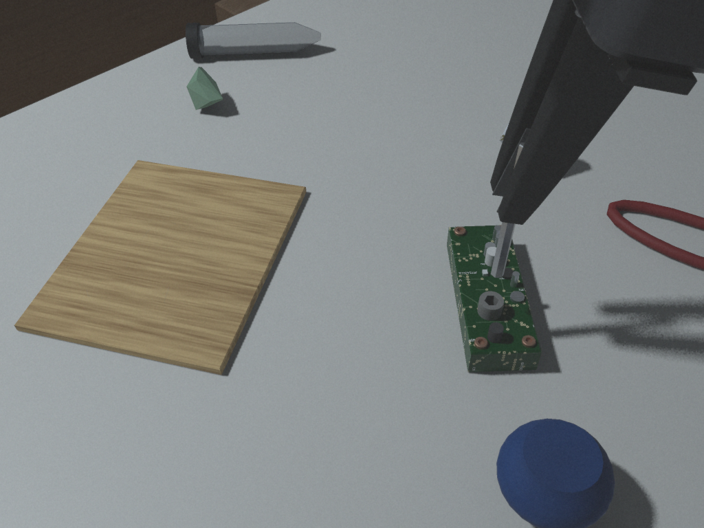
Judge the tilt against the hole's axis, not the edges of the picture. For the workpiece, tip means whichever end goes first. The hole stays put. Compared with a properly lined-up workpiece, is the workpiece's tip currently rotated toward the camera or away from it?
The tip is rotated 10° toward the camera.
